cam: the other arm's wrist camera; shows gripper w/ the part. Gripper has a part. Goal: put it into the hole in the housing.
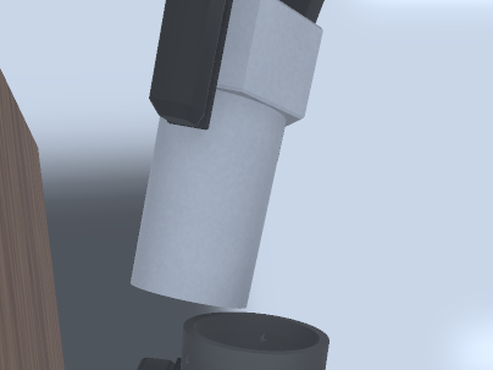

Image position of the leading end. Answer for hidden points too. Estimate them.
(189, 294)
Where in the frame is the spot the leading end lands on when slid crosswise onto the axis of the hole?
(259, 309)
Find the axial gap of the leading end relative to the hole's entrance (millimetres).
4.5
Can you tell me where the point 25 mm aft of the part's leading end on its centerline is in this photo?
(213, 172)
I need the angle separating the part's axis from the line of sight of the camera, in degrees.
84.1
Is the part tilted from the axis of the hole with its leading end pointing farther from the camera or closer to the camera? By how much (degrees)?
7.5 degrees closer
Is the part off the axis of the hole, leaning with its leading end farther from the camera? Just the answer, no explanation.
no
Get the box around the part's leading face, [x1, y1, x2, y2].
[130, 281, 246, 308]
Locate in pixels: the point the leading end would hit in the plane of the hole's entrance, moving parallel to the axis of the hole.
(188, 315)
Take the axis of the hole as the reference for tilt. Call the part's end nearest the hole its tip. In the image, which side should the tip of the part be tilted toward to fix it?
Right
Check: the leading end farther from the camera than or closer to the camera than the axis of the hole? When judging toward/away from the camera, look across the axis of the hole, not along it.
farther
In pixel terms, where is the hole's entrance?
(257, 331)
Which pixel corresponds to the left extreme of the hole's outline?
(193, 325)
